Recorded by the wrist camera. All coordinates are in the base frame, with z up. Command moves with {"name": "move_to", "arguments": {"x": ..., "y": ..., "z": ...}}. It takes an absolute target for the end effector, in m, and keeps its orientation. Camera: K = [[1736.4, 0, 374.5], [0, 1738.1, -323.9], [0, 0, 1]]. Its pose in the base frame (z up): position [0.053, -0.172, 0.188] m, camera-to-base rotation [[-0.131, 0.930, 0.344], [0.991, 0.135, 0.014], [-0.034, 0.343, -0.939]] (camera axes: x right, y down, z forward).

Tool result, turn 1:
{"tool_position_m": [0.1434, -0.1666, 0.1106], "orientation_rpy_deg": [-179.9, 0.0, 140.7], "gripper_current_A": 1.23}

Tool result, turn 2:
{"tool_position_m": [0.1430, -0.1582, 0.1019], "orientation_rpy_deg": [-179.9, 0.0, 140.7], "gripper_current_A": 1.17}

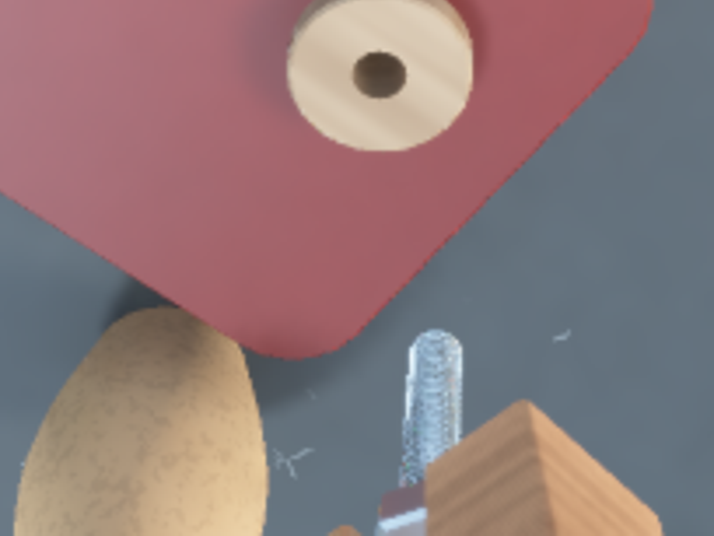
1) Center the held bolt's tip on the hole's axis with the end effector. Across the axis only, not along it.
{"name": "move_to", "arguments": {"x": 0.1426, "y": -0.1638, "z": 0.1019}}

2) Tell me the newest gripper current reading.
1.17 A

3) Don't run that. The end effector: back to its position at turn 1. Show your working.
Now at [0.1430, -0.1582, 0.1019]
Move by [0.0004, -0.0084, 0.0087]
x: 0.1430 + 0.0004 = 0.1434
y: -0.1582 - 0.0084 = -0.1666
z: 0.1019 + 0.0087 = 0.1106
Answer: {"name": "move_to", "arguments": {"x": 0.1434, "y": -0.1666, "z": 0.1106}}
